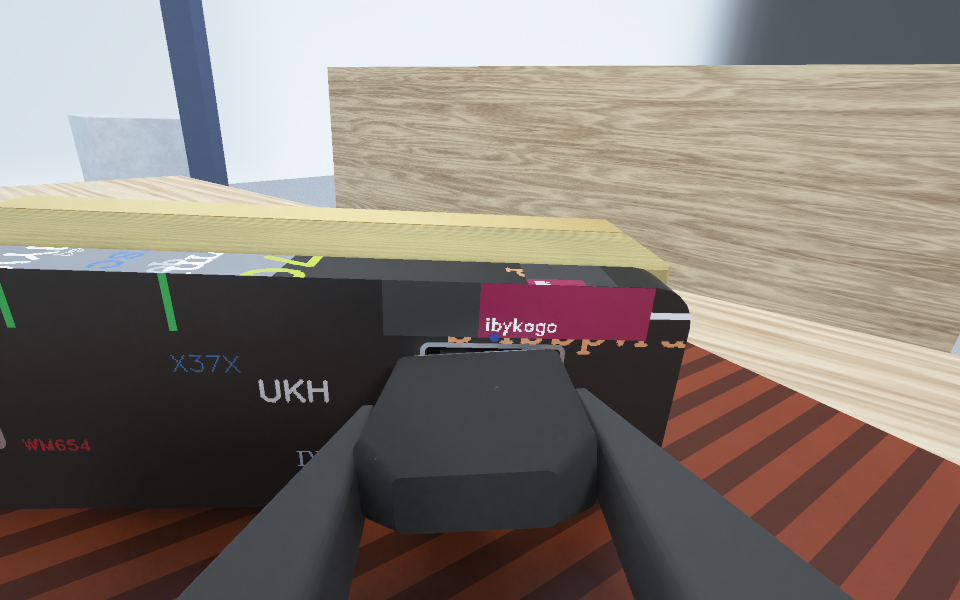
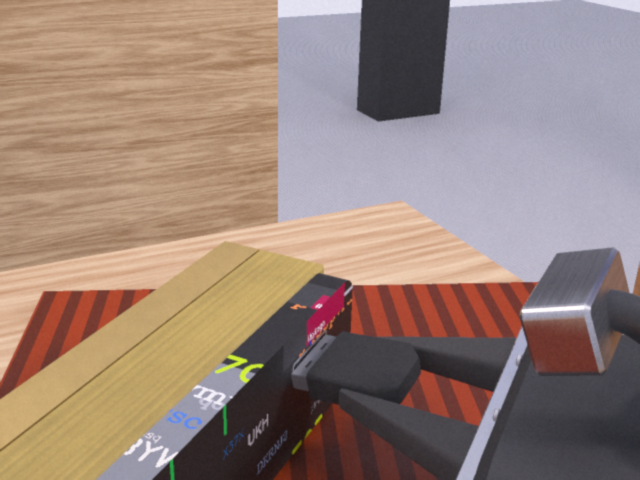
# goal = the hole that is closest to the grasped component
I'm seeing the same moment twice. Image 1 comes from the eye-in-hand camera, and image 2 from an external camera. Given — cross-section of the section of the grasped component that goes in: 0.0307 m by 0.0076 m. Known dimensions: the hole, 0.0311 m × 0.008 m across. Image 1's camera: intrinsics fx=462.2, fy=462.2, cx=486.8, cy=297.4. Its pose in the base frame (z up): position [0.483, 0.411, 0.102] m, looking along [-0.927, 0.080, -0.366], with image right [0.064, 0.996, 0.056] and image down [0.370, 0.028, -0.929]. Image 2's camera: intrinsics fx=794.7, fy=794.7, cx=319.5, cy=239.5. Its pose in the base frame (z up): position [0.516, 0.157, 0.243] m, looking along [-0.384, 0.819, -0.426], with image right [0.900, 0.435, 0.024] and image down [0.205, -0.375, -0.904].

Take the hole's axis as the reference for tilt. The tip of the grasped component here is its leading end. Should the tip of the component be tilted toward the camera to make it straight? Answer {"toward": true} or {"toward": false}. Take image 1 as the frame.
{"toward": true}

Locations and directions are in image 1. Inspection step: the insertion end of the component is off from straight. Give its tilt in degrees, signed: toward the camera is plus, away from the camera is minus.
-9°

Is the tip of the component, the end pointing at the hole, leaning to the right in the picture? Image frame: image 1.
Yes

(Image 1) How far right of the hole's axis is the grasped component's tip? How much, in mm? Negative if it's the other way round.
-3

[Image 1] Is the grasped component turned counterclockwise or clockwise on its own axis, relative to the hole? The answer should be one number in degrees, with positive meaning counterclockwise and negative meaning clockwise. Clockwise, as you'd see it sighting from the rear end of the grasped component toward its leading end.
6

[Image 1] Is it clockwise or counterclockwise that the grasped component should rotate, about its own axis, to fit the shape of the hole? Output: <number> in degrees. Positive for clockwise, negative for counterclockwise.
6
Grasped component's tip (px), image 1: (479, 367)
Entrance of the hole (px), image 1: (492, 363)
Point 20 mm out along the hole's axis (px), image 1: (500, 415)
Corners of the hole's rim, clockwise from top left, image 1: (425, 346), (560, 349), (556, 379), (424, 377)
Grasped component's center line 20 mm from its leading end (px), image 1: (478, 407)
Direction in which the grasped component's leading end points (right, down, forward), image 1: [0.00, -0.23, 0.97]
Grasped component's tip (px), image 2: (309, 360)
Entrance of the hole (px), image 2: (310, 355)
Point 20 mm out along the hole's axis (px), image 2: (351, 368)
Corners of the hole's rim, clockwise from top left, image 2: (325, 331), (325, 346), (293, 382), (293, 366)
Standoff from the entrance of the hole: 1 mm
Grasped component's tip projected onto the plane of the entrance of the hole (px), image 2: (307, 359)
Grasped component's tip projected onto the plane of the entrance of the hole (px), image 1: (479, 364)

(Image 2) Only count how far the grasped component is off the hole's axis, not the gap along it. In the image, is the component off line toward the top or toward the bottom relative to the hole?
Toward the bottom

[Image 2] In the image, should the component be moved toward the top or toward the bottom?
Top

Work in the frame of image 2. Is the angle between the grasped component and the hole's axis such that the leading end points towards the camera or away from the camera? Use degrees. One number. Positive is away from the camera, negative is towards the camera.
8
